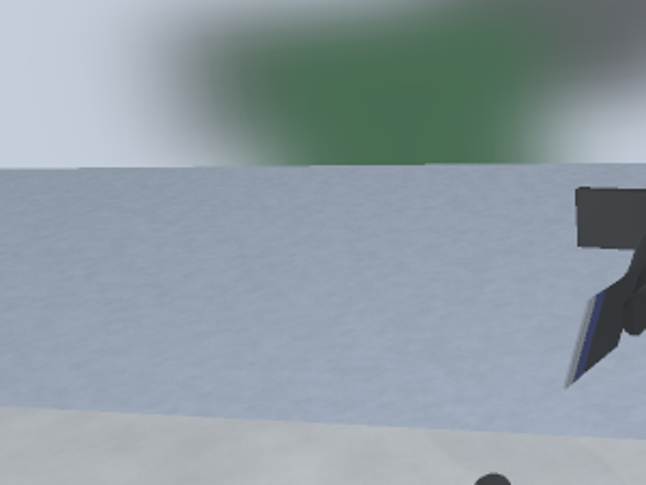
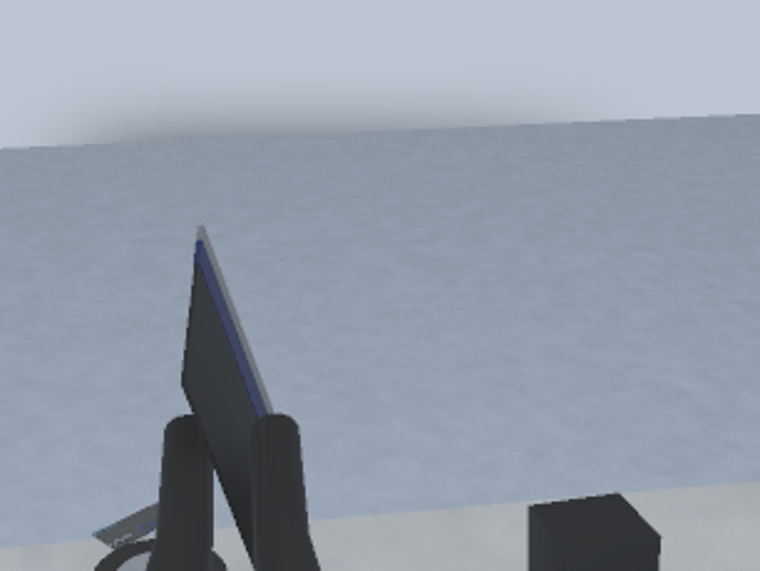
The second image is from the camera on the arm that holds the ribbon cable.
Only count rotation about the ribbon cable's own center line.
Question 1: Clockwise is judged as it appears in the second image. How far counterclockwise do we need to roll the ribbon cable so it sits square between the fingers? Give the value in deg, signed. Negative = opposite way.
-18
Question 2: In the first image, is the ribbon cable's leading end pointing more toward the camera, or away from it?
Toward
